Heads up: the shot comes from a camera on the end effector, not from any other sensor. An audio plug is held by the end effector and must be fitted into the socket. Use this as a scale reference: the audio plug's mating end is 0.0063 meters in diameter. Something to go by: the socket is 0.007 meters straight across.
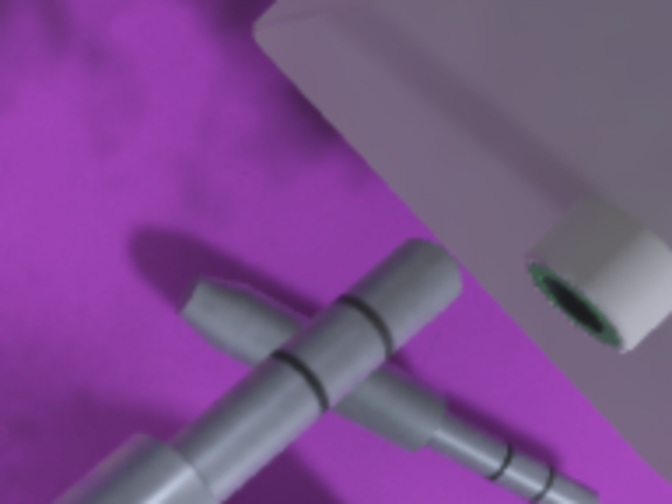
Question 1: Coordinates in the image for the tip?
(438, 262)

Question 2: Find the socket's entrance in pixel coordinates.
(573, 304)

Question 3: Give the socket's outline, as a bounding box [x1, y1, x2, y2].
[542, 276, 604, 332]

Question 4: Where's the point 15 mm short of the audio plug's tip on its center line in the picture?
(311, 370)

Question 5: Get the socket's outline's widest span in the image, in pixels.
83

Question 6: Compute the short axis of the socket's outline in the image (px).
19

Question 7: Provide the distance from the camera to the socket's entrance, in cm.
14.1 cm

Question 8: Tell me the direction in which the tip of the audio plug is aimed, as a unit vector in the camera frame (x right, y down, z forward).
[0.75, -0.61, 0.26]

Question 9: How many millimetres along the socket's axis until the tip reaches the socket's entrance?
7.0 mm

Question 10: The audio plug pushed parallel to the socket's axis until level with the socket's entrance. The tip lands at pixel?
(500, 201)

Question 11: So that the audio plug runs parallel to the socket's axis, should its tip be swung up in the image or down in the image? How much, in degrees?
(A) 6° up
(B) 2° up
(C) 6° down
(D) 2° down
B

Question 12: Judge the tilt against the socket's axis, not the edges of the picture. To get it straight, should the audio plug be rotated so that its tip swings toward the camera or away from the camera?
Toward the camera

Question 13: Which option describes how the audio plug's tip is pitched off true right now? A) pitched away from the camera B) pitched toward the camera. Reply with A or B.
A

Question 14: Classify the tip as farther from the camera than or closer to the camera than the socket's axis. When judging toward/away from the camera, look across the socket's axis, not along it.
Closer

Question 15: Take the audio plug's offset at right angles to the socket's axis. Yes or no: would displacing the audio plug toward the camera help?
No

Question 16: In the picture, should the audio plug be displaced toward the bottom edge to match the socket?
Yes

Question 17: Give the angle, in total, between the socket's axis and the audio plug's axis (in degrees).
21

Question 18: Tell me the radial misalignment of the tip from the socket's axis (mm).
14.1
